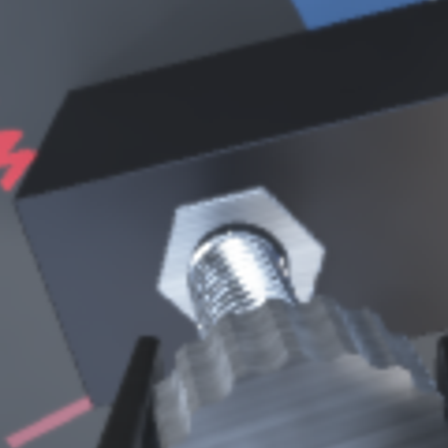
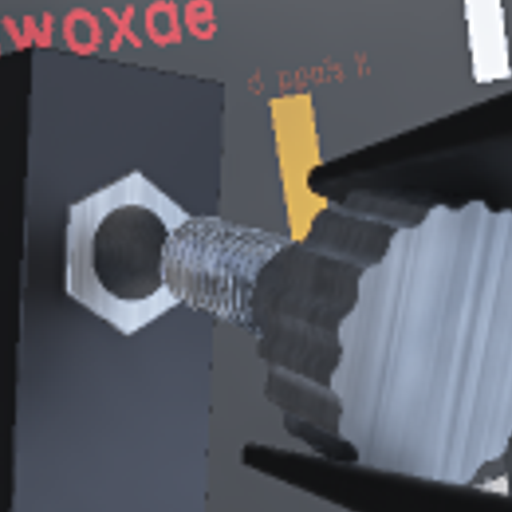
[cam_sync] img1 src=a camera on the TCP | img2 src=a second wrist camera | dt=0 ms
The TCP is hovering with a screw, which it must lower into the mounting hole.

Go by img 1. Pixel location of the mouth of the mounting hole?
(240, 270)
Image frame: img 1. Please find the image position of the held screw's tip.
(234, 276)
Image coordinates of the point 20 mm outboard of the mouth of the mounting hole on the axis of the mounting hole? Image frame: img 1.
(234, 323)
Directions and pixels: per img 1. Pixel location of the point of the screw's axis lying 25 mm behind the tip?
(262, 350)
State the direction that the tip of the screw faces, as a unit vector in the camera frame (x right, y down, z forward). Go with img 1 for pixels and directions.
[-0.20, -0.53, 0.82]
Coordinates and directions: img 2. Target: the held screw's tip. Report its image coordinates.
(197, 259)
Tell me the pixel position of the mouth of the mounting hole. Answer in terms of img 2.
(133, 252)
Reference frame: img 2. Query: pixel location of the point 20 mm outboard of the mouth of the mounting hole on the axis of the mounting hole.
(200, 252)
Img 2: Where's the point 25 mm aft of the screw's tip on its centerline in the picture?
(283, 290)
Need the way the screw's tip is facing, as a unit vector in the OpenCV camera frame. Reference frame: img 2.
[-0.54, -0.21, 0.82]
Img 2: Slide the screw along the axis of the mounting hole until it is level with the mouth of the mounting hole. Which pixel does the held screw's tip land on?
(154, 259)
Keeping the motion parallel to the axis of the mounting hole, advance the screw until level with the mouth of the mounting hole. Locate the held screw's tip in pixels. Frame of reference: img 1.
(238, 243)
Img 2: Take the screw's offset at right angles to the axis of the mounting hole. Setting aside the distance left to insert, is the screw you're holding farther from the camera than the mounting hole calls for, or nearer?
Farther
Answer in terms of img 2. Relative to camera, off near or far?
Far
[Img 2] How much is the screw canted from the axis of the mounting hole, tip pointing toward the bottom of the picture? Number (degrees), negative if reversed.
-11
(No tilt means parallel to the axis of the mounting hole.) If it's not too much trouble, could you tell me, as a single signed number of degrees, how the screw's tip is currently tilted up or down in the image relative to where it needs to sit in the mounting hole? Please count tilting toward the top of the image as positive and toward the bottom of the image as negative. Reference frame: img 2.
+11°
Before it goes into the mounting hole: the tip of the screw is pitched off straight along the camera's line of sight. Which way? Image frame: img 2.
Away from the lens
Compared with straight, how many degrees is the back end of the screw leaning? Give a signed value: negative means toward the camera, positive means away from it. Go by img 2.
-5°
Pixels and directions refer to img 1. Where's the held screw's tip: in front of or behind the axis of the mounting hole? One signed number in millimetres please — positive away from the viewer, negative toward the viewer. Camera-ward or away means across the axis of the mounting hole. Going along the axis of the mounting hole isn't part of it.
-4.7
